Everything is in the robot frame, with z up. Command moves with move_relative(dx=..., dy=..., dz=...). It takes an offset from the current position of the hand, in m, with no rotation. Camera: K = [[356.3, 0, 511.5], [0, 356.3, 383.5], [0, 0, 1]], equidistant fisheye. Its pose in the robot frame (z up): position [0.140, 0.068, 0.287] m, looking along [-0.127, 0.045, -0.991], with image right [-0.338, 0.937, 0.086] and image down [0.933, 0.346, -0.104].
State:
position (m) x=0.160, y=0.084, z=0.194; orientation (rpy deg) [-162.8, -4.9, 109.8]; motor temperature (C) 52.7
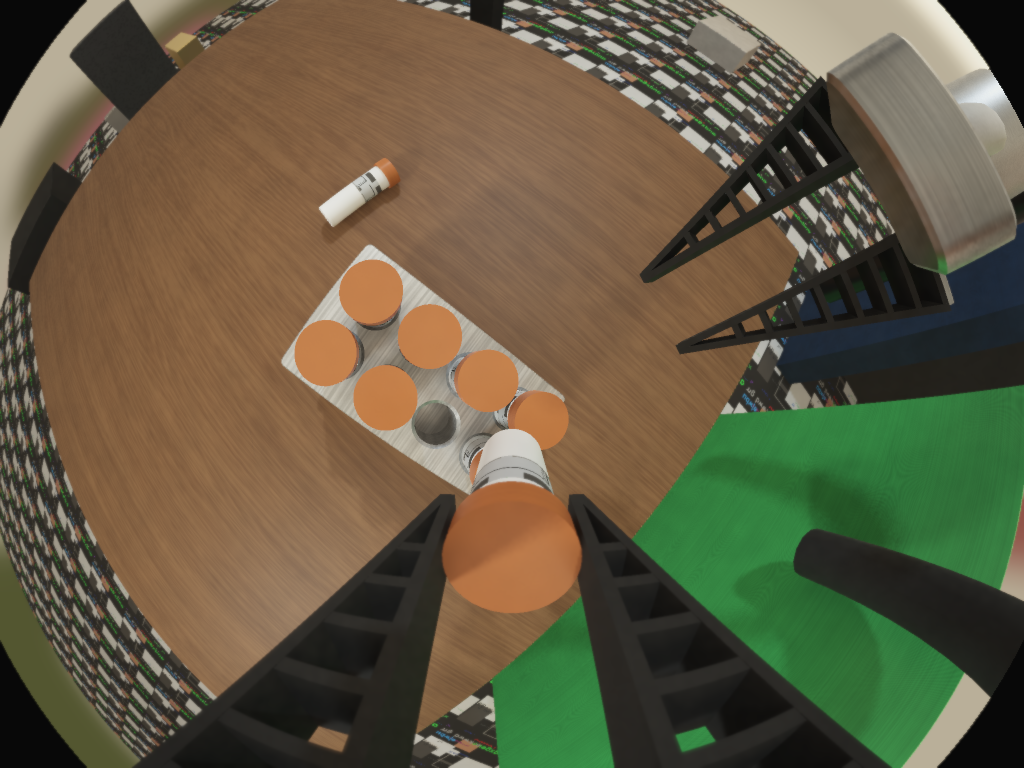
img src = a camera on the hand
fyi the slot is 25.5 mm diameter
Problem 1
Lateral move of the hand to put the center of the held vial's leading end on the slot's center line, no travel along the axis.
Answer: move_relative(dx=0.007, dy=-0.022, dz=0.006)
